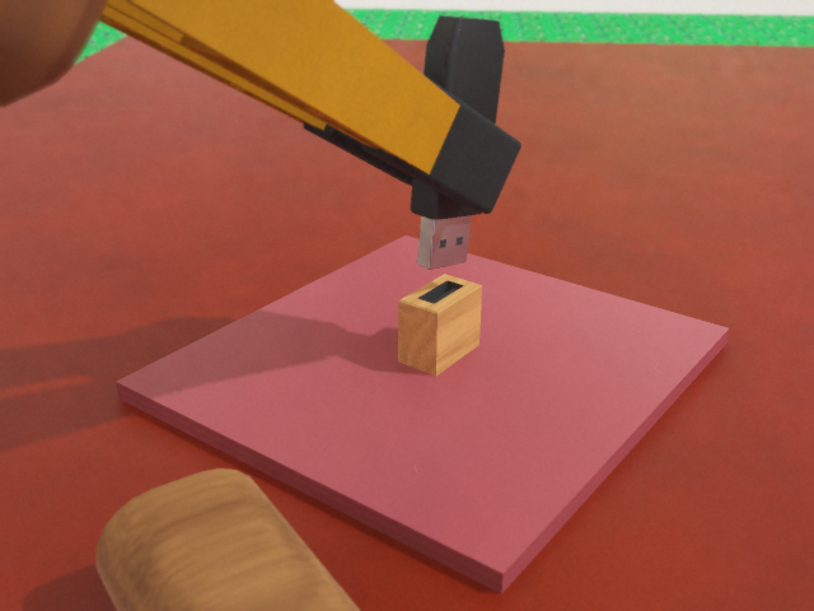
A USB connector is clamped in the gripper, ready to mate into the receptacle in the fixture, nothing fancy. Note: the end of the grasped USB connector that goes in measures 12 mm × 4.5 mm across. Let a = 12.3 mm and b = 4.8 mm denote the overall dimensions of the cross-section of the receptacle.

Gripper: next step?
Tilt the USB connector's back end 5.0 degrees to the left and 7.4 degrees nearer to the camera, pivoting on its leading end. Twist it 11.2 degrees anticlockwise, as seen from its back end. Then guide it straight in.
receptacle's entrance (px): (441,291)
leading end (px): (441,263)
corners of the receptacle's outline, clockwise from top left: (417,298), (447,280), (464,285), (434,304)
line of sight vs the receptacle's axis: 64.3 degrees
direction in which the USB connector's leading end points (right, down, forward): [-0.10, 0.94, 0.33]
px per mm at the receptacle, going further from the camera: 1.9
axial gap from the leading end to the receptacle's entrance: 7.1 mm
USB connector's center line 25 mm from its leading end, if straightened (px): (444,157)
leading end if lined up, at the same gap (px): (441,263)
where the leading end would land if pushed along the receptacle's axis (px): (440,291)
